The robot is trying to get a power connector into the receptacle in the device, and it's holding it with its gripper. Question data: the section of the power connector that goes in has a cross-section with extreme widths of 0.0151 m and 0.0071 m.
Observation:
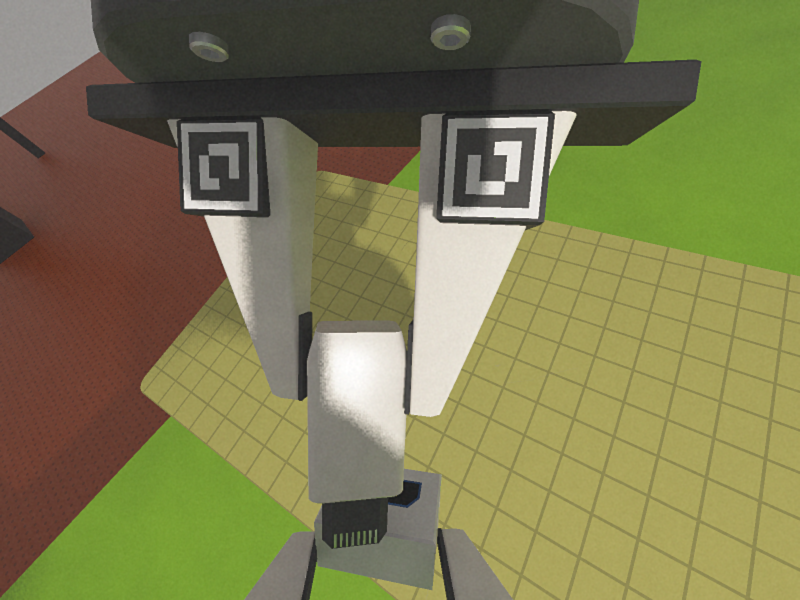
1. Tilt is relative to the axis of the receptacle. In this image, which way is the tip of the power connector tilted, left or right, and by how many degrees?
Left, 2 degrees
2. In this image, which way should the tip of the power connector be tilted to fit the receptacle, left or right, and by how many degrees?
Right, 2 degrees
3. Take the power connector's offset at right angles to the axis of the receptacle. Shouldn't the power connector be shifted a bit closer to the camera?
No
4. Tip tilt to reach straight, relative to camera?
7° away from the camera.
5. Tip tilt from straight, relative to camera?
7° toward the camera.
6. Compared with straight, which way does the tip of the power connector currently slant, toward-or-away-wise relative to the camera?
Toward the camera
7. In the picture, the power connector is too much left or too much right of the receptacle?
Too much left
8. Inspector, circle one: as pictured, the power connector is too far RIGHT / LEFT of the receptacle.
Left
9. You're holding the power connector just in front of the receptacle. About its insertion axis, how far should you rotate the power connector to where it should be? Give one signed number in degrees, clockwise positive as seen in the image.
+21°
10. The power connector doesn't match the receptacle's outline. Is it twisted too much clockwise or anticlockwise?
anticlockwise
